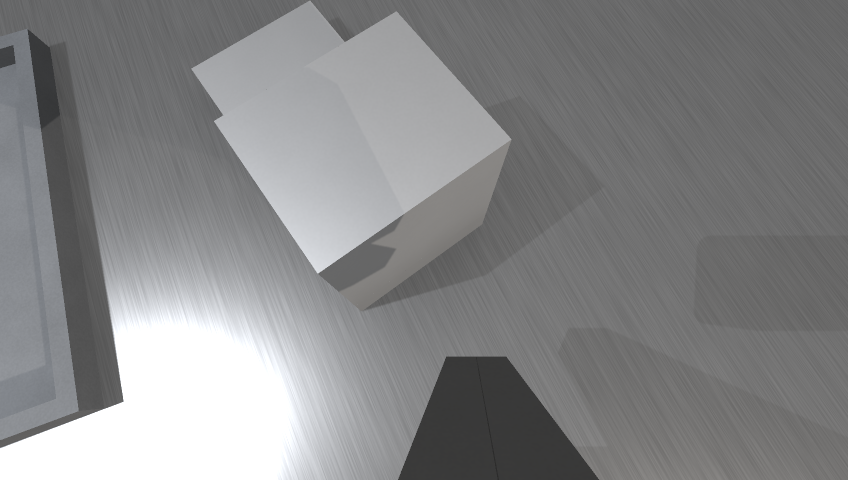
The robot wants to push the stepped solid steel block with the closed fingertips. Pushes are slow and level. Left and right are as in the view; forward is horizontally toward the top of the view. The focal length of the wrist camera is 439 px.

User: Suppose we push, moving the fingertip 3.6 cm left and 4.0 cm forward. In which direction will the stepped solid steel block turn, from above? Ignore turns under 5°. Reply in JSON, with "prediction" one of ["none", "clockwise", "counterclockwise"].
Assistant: {"prediction": "clockwise"}
